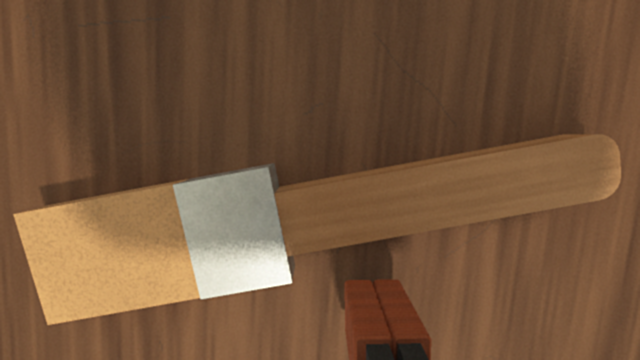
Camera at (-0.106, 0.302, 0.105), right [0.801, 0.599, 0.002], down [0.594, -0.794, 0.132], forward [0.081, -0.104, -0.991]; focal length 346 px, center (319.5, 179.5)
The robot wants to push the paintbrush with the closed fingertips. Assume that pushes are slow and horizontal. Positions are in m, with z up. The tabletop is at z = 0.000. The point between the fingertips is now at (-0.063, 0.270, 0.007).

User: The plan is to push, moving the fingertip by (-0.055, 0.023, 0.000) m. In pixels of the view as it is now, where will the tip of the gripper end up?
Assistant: (268, 133)

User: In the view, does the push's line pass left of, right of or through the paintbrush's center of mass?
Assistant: Right of it

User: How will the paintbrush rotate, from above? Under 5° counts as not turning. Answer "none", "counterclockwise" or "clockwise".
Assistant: counterclockwise

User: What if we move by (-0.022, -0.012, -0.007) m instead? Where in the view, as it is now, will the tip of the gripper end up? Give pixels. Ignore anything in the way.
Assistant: (292, 284)

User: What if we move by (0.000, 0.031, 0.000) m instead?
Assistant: (438, 224)
